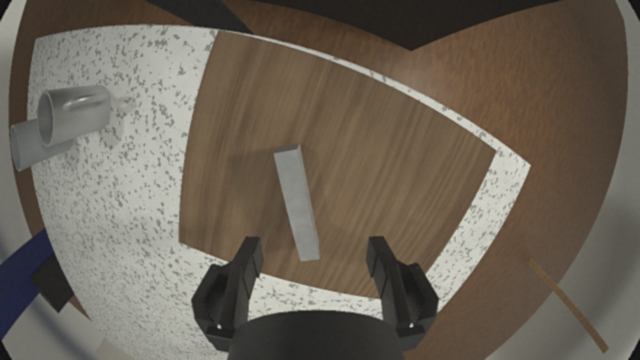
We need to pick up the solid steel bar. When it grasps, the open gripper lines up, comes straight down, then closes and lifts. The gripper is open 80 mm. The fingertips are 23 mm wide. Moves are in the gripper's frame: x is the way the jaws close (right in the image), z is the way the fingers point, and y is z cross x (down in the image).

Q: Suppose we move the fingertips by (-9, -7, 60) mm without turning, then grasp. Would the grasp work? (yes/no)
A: yes

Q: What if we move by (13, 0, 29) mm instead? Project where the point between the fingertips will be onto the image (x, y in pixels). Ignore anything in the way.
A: (329, 229)

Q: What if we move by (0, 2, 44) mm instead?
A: (314, 222)
